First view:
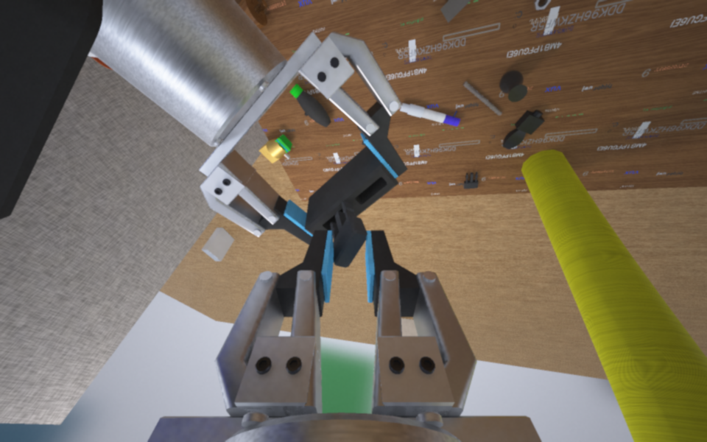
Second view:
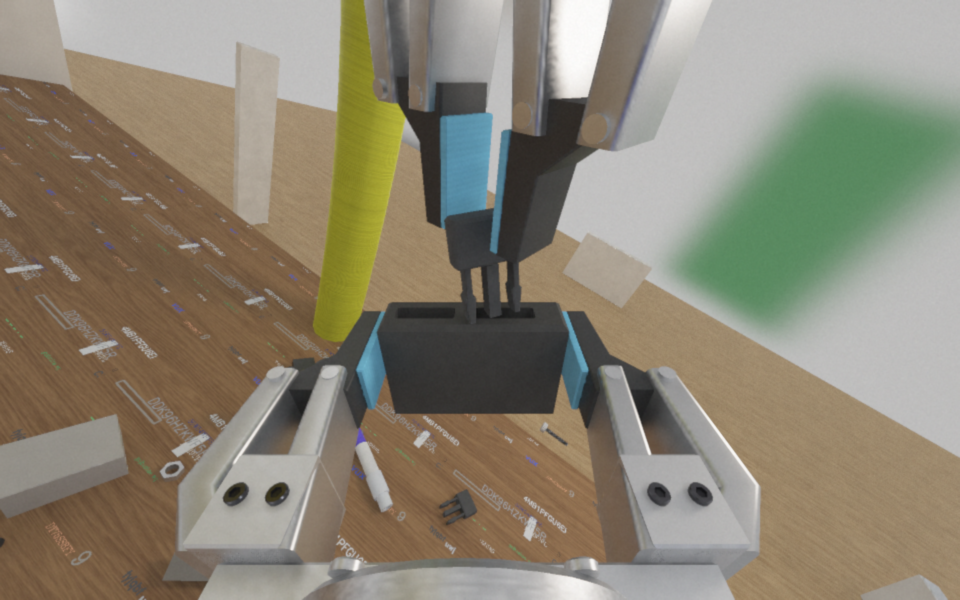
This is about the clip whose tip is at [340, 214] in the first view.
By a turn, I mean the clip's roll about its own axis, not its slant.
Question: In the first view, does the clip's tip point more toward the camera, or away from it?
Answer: Away
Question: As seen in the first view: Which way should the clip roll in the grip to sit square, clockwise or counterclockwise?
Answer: Counterclockwise
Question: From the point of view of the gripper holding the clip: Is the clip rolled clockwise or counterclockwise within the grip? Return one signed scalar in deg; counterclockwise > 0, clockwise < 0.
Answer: -28
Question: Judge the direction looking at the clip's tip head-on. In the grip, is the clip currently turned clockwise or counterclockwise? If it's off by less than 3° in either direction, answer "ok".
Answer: Counterclockwise
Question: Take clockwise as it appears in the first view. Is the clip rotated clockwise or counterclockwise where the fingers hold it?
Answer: Clockwise
